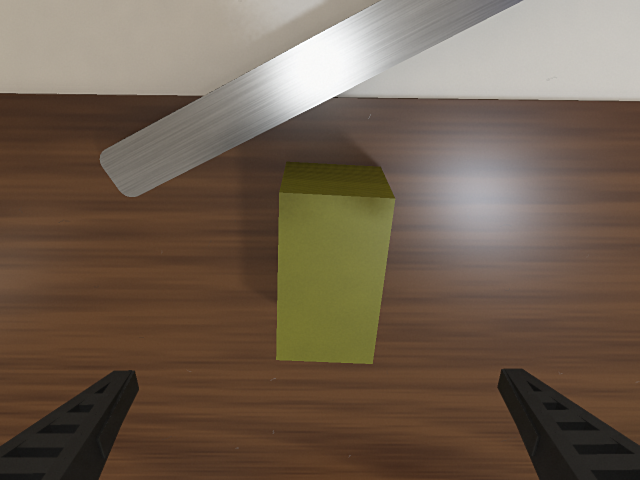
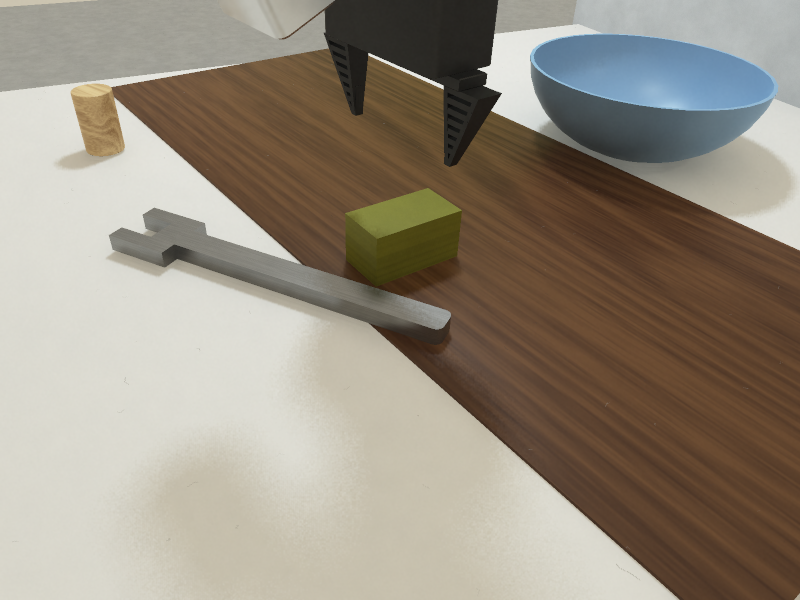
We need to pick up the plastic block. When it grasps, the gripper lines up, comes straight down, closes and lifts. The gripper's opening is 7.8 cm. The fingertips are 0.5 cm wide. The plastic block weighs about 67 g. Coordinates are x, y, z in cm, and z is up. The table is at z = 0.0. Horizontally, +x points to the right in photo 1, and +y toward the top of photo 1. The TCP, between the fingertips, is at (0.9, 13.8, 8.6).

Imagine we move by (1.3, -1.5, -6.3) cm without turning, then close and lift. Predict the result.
It's held firmly, and lifts cleanly.

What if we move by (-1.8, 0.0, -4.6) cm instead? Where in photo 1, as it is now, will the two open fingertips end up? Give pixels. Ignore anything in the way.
(134, 274) and (387, 273)

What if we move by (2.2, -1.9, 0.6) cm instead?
(240, 464) and (591, 462)

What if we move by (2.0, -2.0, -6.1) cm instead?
(264, 301) and (481, 300)

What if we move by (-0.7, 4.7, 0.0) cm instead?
(49, 168) and (507, 166)

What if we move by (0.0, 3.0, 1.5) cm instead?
(69, 299) and (566, 297)

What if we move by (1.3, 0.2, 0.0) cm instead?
(197, 372) and (561, 371)
